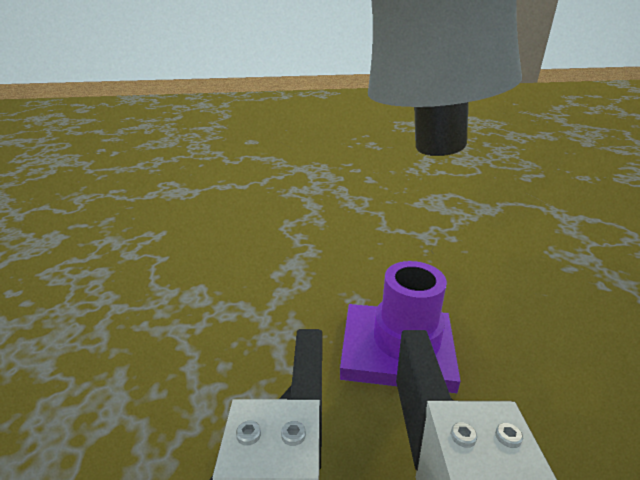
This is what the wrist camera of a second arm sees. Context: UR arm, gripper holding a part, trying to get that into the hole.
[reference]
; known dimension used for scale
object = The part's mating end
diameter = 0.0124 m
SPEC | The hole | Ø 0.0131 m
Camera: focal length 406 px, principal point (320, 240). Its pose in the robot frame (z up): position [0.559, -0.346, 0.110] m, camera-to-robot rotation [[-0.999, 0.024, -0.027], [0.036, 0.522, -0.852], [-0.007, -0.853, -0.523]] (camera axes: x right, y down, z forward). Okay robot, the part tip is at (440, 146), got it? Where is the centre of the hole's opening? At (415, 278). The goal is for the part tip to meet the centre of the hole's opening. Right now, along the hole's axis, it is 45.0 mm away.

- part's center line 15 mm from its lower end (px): (440, 85)
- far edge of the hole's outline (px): (417, 266)
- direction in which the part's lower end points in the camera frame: [0.16, 0.82, 0.54]
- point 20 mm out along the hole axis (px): (423, 223)
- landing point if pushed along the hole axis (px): (419, 288)
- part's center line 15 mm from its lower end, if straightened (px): (450, 83)
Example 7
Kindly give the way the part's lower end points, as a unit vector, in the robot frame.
[-0.15, -0.03, -0.99]
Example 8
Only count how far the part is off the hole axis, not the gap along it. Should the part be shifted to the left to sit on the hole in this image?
Yes
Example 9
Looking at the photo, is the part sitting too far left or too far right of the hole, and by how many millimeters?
Too far right, 1.6 mm
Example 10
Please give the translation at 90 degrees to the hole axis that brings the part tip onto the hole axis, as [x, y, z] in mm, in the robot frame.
[0.0, -5.1, 0.0]
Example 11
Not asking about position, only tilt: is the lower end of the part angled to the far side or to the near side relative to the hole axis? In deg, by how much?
far side, 4°
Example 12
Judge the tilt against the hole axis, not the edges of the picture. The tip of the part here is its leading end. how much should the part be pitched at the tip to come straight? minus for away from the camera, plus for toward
+4°
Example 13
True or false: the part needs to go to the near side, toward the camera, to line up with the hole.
False
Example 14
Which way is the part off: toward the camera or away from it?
Toward the camera, 4.8 mm.
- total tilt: 9°
